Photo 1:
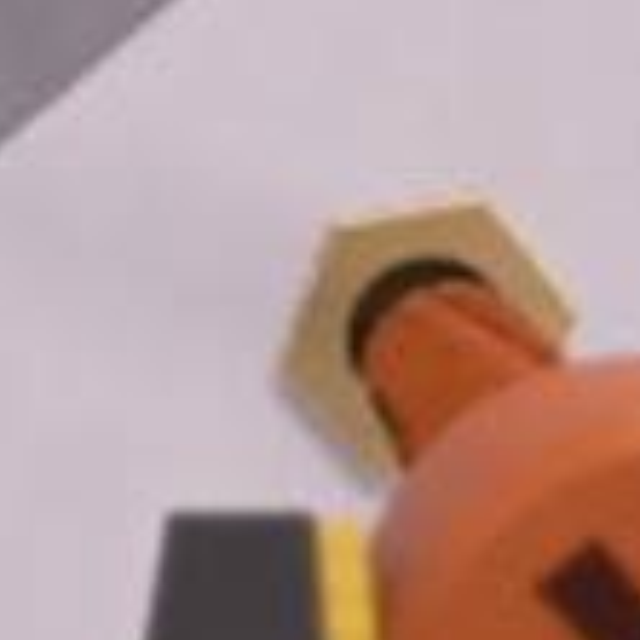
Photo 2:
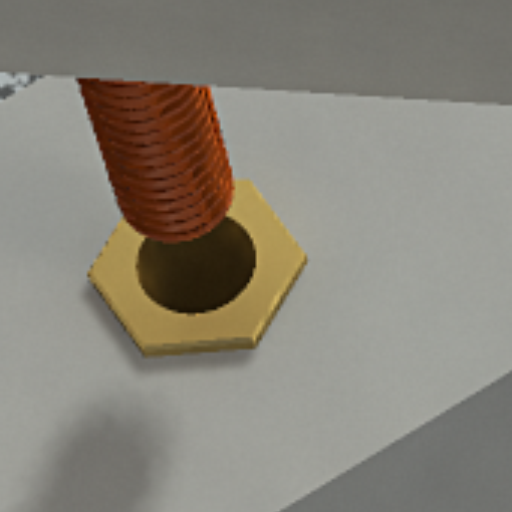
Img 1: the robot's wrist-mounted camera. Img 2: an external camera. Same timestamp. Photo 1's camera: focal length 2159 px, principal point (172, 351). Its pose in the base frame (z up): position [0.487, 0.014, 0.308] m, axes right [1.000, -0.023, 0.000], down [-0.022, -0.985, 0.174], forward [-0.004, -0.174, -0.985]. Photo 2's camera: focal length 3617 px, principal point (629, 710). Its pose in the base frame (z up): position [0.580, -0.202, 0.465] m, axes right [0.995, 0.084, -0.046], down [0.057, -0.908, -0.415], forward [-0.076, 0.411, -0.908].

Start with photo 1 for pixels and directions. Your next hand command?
It's lined up and straight, so guide it straight in.

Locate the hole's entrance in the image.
(429, 338)

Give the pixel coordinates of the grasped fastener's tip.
(450, 368)

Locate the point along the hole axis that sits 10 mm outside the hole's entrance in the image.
(446, 363)

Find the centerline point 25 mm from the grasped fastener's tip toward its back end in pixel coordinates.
(507, 449)

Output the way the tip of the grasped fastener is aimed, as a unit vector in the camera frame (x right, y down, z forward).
[0.00, -0.17, 0.98]

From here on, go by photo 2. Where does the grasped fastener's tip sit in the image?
(176, 194)

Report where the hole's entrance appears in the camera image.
(196, 261)

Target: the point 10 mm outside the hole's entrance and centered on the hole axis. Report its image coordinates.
(180, 208)

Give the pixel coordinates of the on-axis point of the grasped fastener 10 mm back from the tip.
(159, 137)

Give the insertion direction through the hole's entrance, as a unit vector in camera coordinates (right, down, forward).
[0.05, 0.42, 0.91]

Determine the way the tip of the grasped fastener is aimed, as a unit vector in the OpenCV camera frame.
[0.05, 0.42, 0.91]

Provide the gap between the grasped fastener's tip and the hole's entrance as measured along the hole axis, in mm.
13

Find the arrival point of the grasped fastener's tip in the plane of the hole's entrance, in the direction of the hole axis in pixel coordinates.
(196, 261)

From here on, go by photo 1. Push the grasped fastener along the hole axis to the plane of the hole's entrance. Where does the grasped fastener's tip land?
(429, 337)
